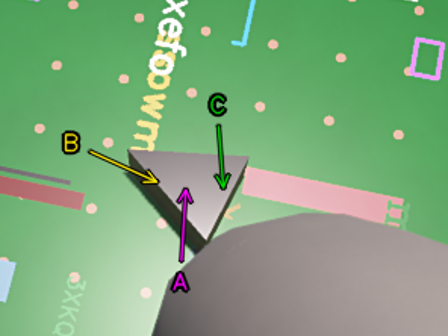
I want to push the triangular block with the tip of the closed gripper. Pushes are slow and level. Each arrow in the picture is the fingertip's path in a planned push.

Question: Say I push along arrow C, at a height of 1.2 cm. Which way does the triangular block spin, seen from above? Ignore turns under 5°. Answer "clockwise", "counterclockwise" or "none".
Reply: clockwise
